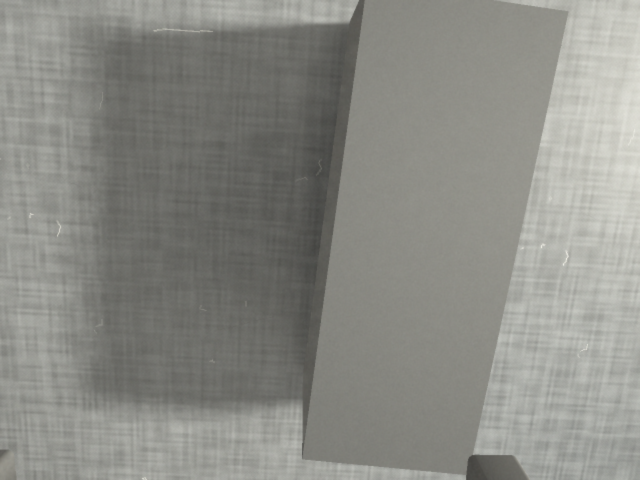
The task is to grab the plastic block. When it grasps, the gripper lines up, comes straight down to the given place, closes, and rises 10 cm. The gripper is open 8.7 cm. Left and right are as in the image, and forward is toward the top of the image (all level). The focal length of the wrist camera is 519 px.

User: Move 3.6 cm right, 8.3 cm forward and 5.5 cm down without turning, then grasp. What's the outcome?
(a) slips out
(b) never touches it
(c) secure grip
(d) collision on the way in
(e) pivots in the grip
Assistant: c

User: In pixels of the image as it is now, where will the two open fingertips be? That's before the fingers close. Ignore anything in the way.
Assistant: [230, 50] and [557, 63]
